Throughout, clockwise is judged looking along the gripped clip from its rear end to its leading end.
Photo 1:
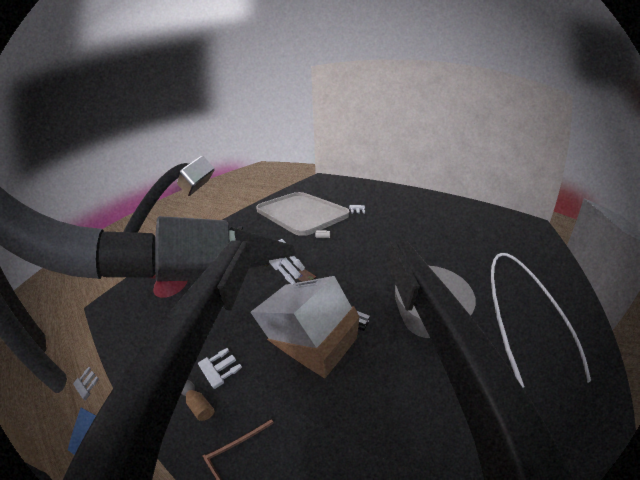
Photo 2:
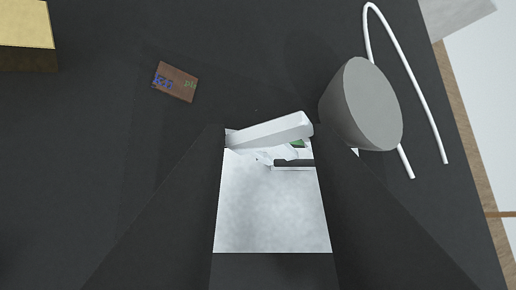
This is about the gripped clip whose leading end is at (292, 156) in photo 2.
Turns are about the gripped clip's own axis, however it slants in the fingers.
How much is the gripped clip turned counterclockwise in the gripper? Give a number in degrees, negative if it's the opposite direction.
5
